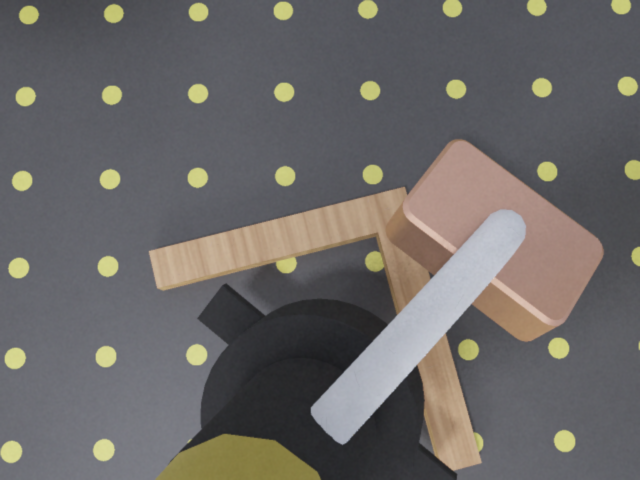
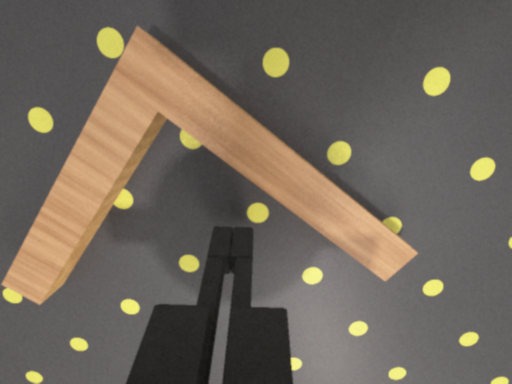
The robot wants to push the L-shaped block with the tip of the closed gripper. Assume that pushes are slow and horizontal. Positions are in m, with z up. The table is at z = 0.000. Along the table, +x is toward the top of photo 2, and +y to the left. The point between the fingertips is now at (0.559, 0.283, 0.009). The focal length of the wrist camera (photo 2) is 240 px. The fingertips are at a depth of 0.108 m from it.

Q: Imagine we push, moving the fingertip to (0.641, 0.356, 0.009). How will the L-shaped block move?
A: It slides along with almost no turn.

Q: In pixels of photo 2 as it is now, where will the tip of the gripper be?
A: (17, 24)

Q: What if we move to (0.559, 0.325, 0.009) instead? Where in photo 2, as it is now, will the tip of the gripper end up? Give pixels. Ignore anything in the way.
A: (142, 235)
